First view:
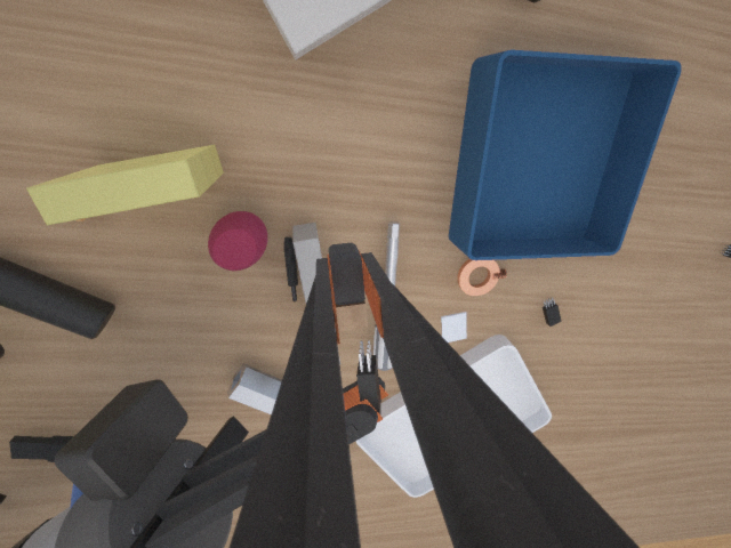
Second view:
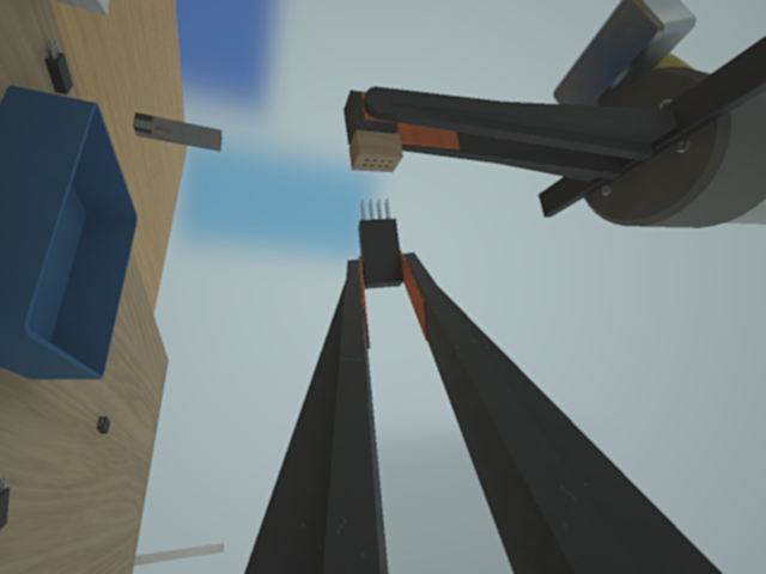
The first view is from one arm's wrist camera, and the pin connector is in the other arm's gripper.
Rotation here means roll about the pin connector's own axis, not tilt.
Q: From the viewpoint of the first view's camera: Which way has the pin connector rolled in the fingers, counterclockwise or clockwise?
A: Counterclockwise
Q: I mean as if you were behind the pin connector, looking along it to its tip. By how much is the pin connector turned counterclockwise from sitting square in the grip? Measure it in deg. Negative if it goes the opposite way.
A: -8
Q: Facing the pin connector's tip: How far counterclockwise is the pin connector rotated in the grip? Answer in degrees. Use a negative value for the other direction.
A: +8
